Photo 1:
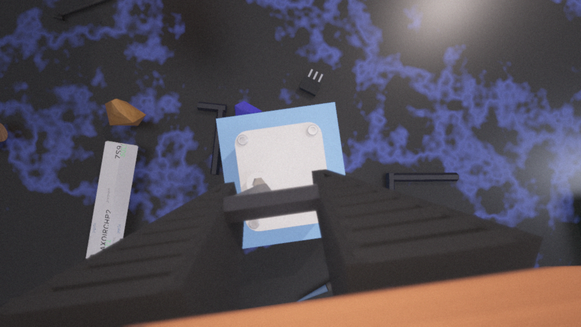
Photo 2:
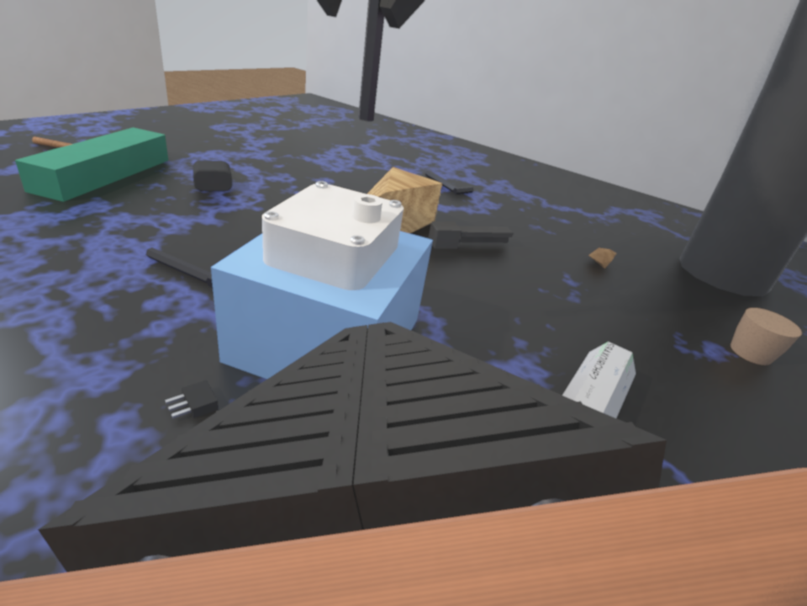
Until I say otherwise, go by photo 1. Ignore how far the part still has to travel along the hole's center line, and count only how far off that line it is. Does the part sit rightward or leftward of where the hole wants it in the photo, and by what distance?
Rightward, 6.5 mm
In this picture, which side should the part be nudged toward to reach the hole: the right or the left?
It should be nudged toward the left.
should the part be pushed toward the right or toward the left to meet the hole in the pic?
toward the left
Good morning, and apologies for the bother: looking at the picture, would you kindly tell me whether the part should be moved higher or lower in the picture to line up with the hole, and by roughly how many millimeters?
Higher, by 1.4 mm
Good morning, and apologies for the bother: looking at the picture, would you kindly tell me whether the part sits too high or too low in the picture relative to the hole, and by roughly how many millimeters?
Too low, by 1.4 mm
